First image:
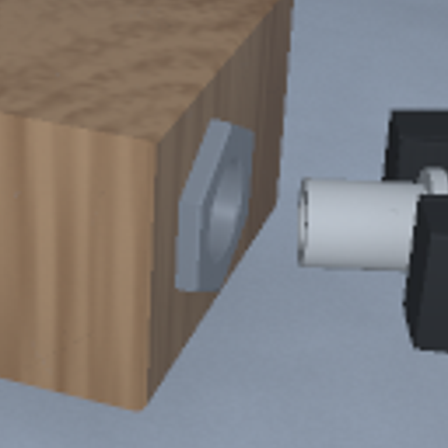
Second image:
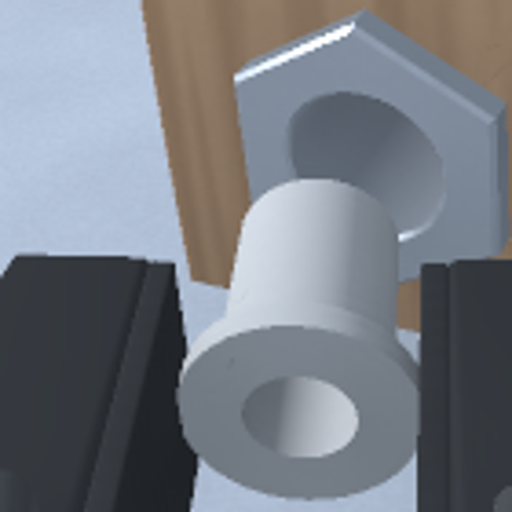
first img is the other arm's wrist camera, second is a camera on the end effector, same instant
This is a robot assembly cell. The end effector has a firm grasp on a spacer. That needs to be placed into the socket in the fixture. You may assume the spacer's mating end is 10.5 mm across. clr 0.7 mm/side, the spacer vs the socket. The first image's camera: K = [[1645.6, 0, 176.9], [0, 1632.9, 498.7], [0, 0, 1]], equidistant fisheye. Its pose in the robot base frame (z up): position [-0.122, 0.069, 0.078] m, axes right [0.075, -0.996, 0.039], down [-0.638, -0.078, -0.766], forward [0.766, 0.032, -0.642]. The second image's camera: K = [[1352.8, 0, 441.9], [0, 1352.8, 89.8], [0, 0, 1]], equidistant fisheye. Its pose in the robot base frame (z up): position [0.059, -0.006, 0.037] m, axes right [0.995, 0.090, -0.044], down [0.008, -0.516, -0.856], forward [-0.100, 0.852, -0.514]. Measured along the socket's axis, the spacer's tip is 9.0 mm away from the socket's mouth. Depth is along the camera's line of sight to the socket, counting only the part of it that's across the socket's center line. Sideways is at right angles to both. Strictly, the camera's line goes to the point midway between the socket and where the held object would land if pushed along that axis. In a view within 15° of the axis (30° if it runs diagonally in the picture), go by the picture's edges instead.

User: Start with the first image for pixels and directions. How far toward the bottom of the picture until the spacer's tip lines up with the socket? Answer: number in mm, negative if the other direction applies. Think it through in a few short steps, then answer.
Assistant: Leading end at [302, 222], socket at [226, 210]
Gap along the axis ≈ 9.0 mm
Pushed straight in, it lands at [228, 206]
Its miss has a component of 3.8 px toward the top of the picture
Scale that way ≈ 8.5 px/mm
Offset = 3.8 / 8.5 = 0.4 mm
So: +0.4
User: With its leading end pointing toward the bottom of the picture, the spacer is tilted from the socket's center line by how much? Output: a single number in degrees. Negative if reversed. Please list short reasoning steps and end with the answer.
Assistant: Leading end at [302, 222]
10 mm back along its center line: [387, 226]
If it were straight, that would be at [385, 240]
The difference has a component of 14.7 px toward the top of the picture
At about 8.6 px/mm, that's 14.7 / 8.6 = 1.7 mm
Its back end leans asin(1.7 / 10) = 10° that way, so its leading end points toward the bottom of the picture
So: +10
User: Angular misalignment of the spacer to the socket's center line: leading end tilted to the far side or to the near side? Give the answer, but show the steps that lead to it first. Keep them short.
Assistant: If it were straight, the spacer would be seen about 78° from end-on
It's seen about 96° from end-on
Its back end leans 96 - 78 = 18° to the far side, so its leading end points to the near side
So: Near side
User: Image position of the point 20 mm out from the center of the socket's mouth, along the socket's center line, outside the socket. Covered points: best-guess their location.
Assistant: [393, 246]
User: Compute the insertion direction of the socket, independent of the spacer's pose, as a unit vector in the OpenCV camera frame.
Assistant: [-0.94, -0.25, 0.24]
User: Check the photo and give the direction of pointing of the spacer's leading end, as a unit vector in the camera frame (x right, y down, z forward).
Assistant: [-1.00, -0.03, -0.04]
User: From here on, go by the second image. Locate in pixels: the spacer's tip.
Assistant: [320, 243]
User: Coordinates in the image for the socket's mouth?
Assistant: [363, 168]
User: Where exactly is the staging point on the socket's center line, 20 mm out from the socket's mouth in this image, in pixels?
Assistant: [231, 347]
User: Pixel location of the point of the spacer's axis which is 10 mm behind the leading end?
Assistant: [308, 346]
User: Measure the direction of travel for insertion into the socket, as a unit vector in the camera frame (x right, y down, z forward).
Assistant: [0.35, -0.50, 0.79]
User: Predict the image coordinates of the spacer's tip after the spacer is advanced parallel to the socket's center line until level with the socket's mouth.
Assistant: [373, 170]
